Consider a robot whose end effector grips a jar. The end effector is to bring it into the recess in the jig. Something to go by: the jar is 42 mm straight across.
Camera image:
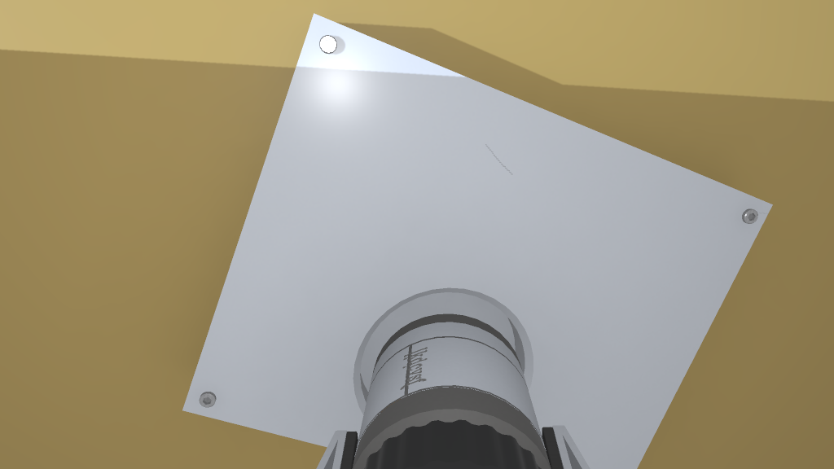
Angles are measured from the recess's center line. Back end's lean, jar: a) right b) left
b
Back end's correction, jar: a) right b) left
a
